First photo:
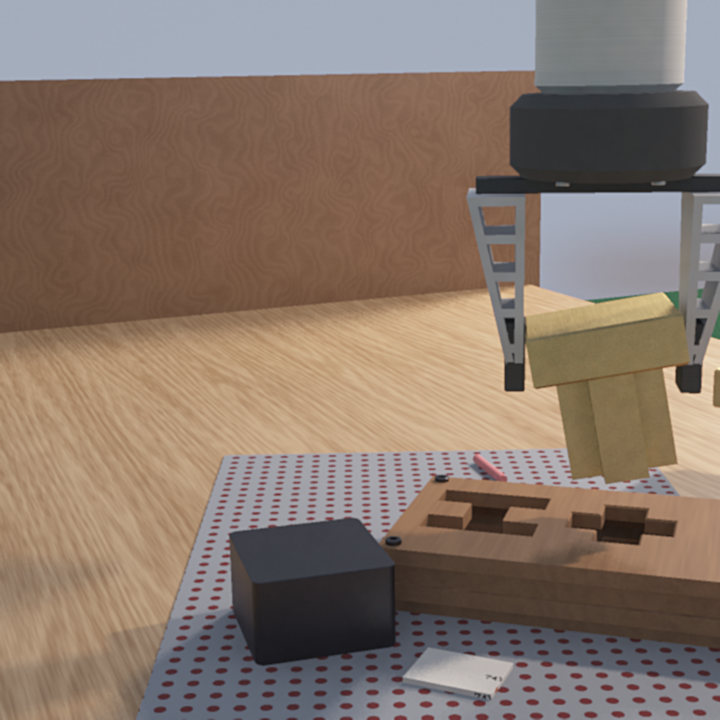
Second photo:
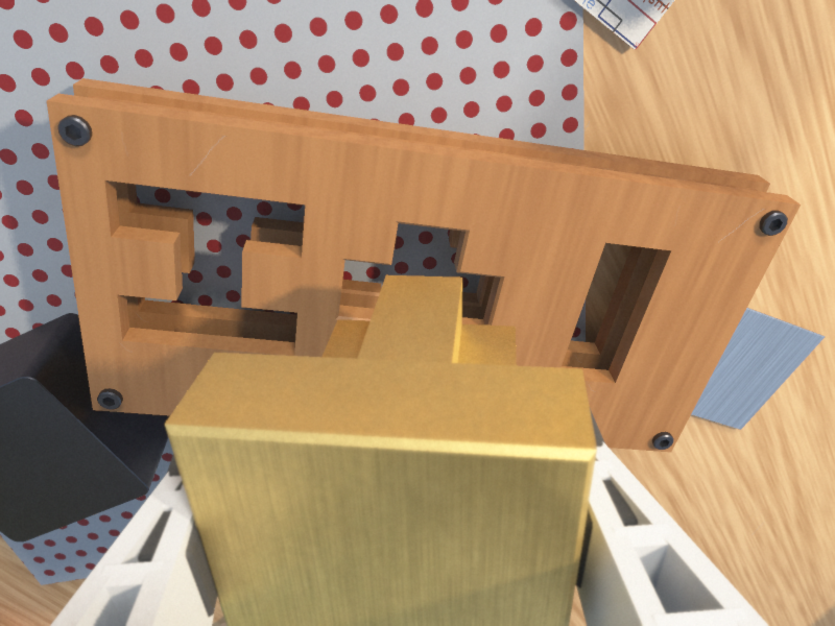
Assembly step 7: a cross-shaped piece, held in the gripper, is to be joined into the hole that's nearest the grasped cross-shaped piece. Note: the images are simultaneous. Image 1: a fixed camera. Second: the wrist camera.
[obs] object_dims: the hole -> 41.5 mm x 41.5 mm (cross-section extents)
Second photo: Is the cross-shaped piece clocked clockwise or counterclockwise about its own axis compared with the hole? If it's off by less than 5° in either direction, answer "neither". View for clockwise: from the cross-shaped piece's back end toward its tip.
Counterclockwise
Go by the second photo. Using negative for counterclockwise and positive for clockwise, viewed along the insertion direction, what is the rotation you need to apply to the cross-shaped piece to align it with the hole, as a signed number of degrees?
+11°
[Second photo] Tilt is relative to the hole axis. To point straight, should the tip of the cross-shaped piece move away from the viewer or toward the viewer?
toward
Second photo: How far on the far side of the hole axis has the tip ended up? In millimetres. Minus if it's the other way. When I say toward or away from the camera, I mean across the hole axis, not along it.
0.1
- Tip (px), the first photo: (622,466)
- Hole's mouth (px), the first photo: (621,524)
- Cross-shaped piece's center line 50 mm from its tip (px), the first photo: (602,344)
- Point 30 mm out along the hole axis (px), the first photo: (623,452)
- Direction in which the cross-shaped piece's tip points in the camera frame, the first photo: [0.19, 0.97, 0.16]
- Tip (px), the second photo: (425,353)
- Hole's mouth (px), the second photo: (419,298)
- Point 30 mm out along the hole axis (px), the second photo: (427,367)
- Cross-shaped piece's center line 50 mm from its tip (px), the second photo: (394,521)
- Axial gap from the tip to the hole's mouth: 24.3 mm
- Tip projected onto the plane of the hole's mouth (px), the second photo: (418,298)
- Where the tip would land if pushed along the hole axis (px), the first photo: (621,524)
